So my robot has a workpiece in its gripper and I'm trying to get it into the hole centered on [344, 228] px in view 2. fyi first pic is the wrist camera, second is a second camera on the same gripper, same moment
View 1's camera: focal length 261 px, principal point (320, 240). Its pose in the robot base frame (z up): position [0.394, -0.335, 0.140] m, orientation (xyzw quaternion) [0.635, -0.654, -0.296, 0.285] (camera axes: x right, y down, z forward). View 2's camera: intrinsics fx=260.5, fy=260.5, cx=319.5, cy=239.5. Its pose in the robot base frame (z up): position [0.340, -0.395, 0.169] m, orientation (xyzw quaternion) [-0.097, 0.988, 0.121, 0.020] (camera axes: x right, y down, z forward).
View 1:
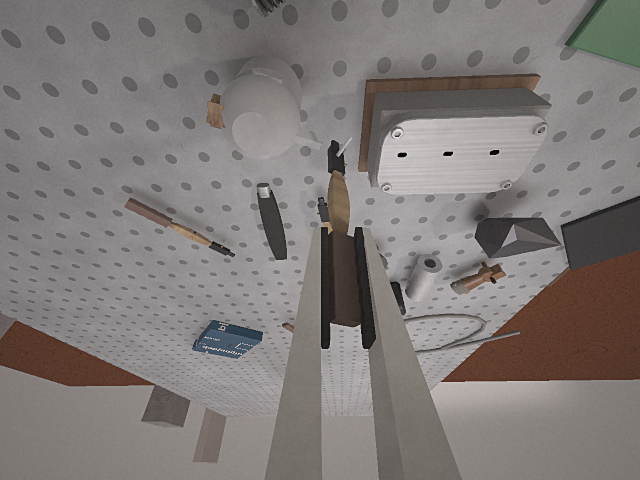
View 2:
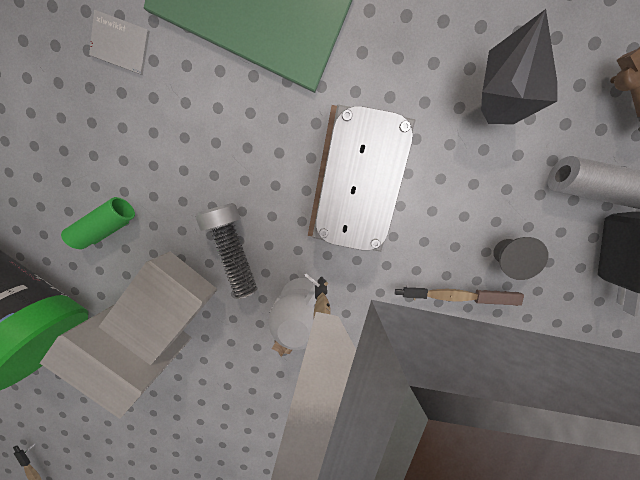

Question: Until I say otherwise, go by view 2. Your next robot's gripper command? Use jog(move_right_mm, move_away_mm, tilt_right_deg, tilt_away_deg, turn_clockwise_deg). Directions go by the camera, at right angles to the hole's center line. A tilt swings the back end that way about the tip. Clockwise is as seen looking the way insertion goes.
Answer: jog(11.6, -29.1, -5, -1, -31)
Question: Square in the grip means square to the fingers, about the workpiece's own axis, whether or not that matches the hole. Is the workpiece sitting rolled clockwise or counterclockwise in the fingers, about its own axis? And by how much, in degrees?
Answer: Unclear from this view: somewhere between 45° clockwise and 14° clockwise. A closer look or another angle would help.
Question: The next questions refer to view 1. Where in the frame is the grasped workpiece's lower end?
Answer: (335, 142)
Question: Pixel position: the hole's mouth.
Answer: (402, 155)
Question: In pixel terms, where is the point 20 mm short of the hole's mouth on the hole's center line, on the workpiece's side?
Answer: (412, 181)
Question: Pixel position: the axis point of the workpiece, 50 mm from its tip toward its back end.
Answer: (340, 234)
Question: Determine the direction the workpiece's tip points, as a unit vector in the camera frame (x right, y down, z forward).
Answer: [0.00, -0.80, 0.60]
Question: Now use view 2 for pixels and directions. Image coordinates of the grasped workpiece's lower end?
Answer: (320, 279)
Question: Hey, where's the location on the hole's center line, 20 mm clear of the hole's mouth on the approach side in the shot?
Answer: (346, 237)
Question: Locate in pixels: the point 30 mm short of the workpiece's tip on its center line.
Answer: (321, 305)
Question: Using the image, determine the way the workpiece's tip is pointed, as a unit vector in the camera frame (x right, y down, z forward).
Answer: [-0.02, -0.25, 0.97]
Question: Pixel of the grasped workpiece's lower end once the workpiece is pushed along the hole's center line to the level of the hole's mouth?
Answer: (320, 278)
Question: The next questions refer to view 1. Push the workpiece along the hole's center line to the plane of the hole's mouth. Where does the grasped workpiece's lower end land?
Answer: (334, 141)
